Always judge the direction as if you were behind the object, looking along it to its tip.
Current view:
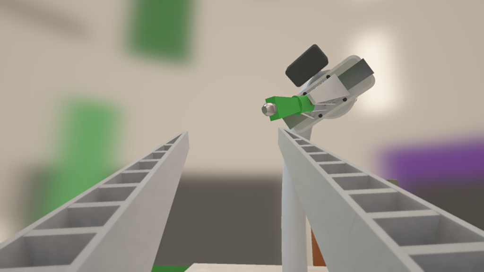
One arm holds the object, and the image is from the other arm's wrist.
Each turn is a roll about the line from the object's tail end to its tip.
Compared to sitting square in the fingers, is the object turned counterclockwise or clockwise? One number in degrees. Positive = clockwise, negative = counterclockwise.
-21
